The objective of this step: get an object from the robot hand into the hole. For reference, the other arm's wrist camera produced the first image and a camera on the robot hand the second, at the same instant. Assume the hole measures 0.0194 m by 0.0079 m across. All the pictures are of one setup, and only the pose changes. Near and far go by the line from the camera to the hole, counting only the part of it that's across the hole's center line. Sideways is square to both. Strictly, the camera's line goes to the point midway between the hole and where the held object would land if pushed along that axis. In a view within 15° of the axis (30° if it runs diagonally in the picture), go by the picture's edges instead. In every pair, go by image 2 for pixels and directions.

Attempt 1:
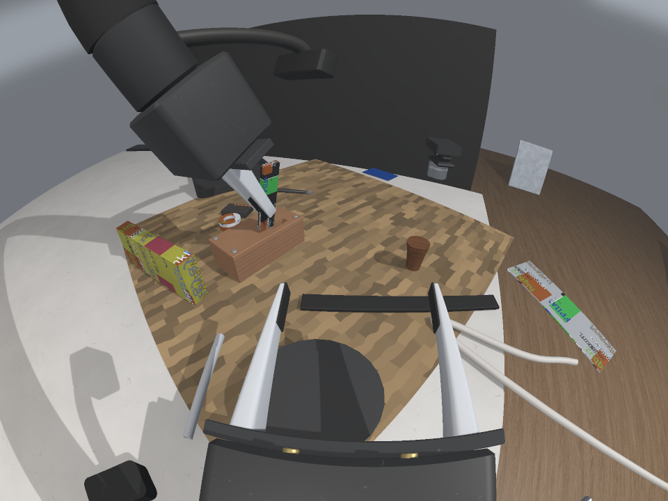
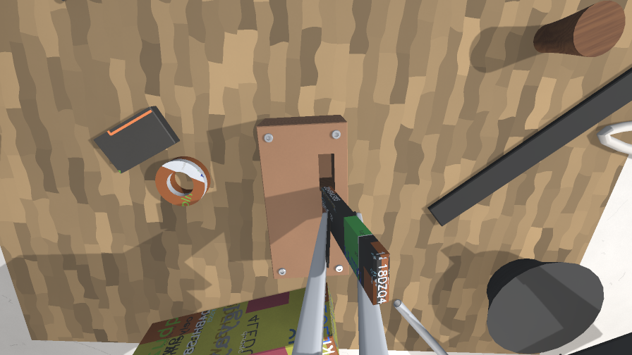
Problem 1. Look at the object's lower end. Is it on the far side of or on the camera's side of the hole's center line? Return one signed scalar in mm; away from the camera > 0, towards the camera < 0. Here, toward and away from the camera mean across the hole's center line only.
+15.0

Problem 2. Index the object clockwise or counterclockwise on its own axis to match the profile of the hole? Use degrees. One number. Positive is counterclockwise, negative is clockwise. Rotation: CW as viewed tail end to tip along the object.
0

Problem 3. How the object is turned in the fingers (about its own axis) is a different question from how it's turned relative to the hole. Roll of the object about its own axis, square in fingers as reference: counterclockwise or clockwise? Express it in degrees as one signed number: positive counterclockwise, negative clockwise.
+1
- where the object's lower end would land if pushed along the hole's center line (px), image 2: (326, 200)

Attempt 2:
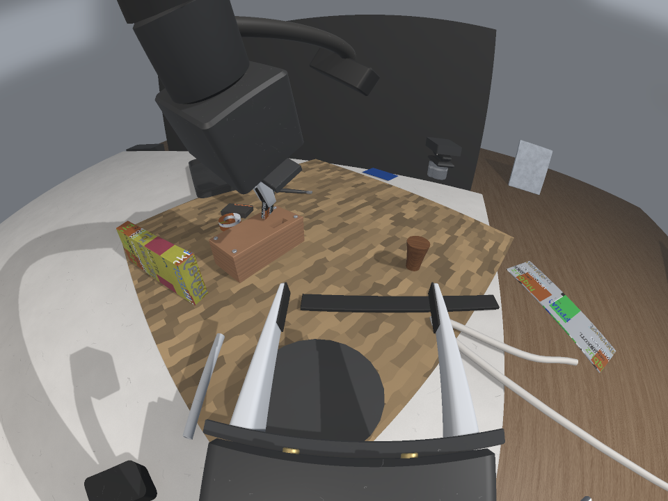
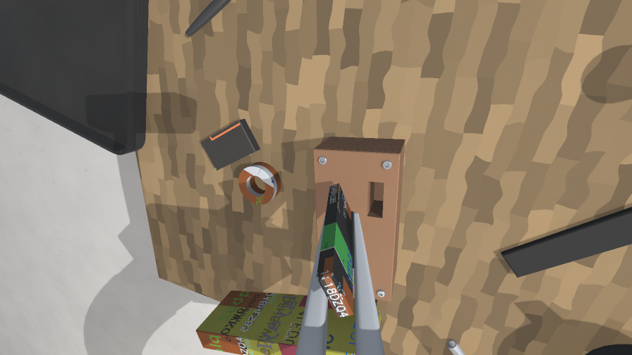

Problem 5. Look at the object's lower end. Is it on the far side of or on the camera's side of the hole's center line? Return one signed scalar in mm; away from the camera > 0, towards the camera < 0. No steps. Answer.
+6.8

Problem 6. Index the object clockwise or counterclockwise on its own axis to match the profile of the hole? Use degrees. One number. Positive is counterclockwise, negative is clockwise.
-21

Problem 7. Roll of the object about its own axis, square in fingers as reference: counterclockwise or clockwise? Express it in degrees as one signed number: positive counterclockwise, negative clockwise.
+21
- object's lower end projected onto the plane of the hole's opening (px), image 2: (342, 195)

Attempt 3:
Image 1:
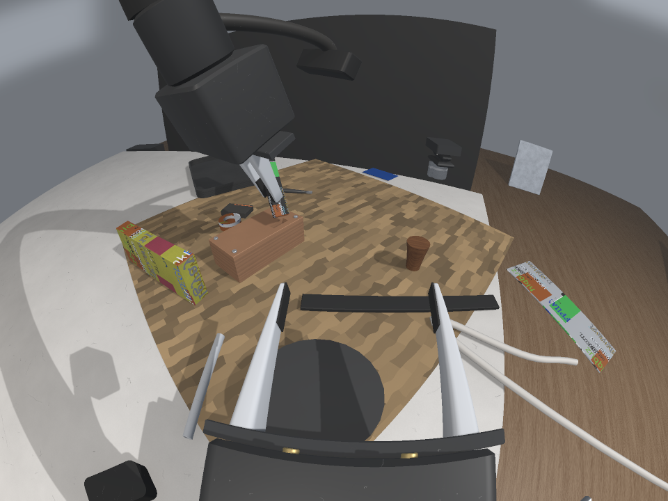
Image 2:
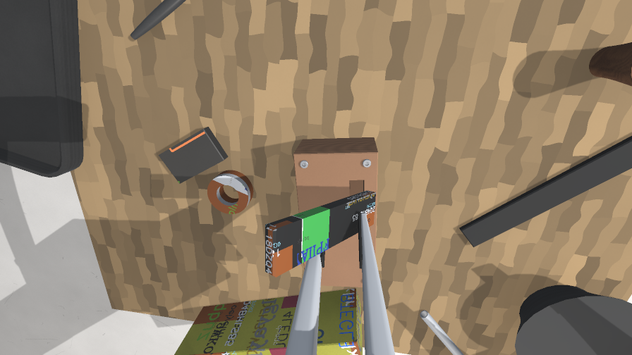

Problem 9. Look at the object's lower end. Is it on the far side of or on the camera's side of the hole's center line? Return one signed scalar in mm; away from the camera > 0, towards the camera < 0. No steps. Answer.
+1.1

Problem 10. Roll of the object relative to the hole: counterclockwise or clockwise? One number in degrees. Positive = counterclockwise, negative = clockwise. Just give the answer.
-1

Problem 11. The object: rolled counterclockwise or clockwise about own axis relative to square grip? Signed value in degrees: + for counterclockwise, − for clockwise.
-4
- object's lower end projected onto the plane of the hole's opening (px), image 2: (369, 197)
